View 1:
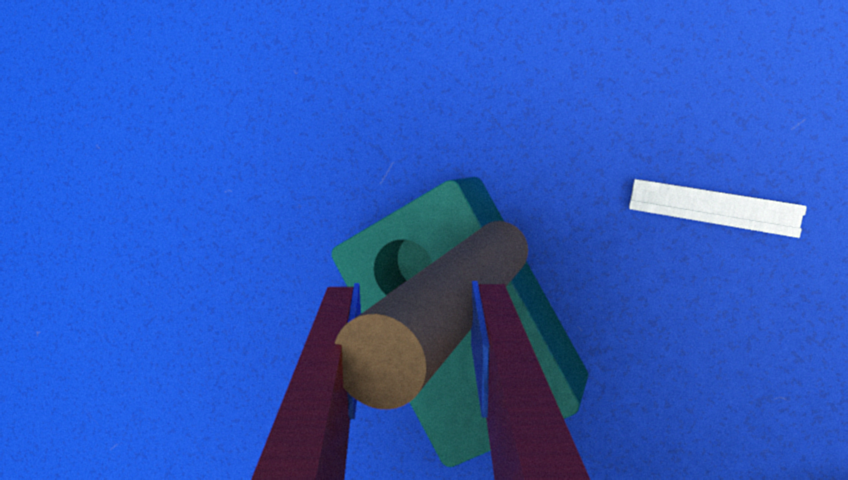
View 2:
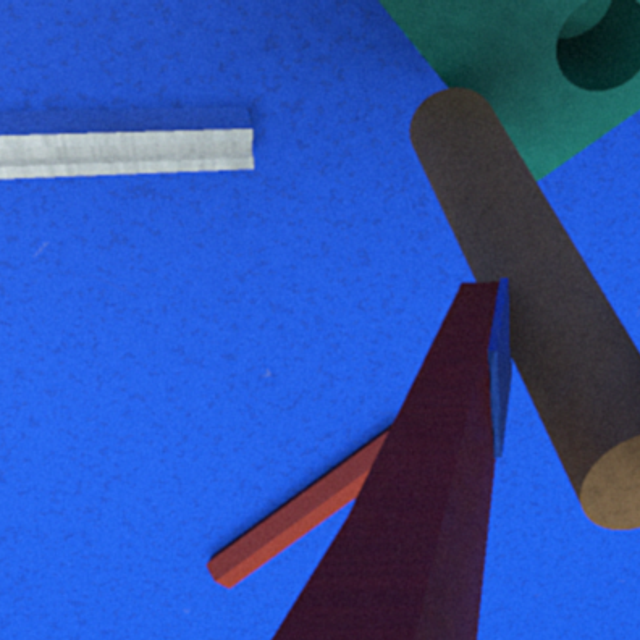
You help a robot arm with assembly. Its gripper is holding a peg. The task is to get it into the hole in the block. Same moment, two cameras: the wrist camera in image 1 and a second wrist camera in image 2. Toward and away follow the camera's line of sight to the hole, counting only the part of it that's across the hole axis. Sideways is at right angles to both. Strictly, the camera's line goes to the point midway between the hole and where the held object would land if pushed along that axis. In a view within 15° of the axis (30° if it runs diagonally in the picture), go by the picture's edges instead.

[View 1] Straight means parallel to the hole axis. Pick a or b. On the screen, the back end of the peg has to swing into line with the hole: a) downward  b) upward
b
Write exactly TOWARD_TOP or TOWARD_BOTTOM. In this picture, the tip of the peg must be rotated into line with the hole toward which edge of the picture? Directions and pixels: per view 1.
TOWARD_BOTTOM
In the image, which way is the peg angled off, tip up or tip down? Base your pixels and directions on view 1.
Tip up
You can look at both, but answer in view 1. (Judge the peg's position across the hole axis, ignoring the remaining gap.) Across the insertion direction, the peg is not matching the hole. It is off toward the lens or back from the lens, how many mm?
Toward the lens, 27.5 mm.
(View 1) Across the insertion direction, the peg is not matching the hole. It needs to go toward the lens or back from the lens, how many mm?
Back from the lens, 27.5 mm.
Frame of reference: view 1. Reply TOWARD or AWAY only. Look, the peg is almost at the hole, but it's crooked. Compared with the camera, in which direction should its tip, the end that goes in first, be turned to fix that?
AWAY
